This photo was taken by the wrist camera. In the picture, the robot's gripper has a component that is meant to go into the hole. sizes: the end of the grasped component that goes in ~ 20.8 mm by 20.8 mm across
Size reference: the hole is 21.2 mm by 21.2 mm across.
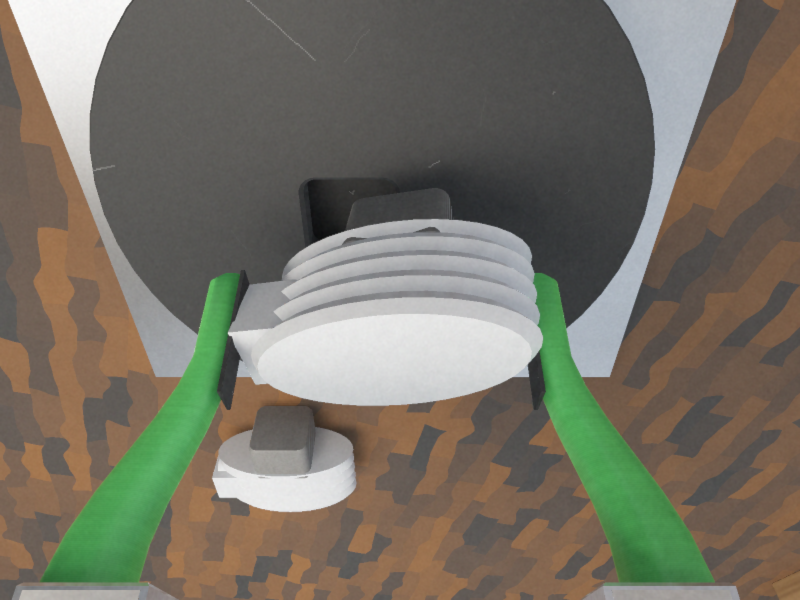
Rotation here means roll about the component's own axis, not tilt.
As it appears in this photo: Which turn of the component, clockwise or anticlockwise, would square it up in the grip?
Clockwise

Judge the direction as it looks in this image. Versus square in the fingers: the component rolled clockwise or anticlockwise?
Anticlockwise
